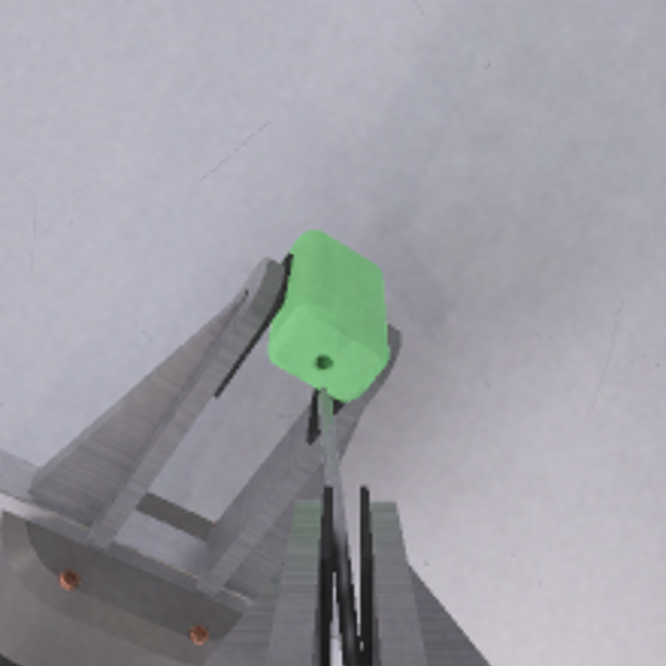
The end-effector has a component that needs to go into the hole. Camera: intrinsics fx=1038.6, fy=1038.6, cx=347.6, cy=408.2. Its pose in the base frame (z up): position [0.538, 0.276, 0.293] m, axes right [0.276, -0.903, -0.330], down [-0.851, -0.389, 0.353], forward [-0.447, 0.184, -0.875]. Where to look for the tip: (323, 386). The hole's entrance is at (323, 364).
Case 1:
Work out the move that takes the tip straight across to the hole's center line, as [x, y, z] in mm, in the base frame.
[1.5, 0.3, 0.3]
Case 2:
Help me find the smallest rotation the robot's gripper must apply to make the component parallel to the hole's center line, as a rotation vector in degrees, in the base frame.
[-5, 1, 0]
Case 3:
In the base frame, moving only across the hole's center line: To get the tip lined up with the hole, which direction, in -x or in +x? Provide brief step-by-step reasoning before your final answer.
Move right ≈ 0.0 mm, along [0.24, -0.91, -0.34]
Move away from the camera ≈ -1.6 mm, along [-0.97, -0.19, -0.18]
x: 0.0 × 0.24 + -1.6 × -0.97 = 1.6 mm
Answer: +x
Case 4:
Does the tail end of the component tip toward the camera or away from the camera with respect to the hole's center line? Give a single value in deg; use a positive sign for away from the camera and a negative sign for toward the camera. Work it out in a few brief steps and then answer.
Tip at (323, 386)
50 mm back along its center line: (343, 578)
If it were straight, that would be at (317, 569)
The difference has a component of 9.3 px away from the camera
At about 5.02 px/mm, that's 9.3 / 5.02 = 1.9 mm
Its tail end leans asin(1.9 / 50) = 2° that way, so its tip points toward the camera
Answer: 2
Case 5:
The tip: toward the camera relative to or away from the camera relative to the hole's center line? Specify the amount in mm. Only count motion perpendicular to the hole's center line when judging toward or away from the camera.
Away, 1.6 mm
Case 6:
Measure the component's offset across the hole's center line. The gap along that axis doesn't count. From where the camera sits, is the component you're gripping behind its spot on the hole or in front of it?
Behind
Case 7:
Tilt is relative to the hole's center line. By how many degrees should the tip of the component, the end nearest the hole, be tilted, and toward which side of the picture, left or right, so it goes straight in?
4° to the right
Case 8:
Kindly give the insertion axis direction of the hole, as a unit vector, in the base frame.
[0.10, 0.37, -0.92]
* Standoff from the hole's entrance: 5.6 mm
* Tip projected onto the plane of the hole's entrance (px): (323, 371)
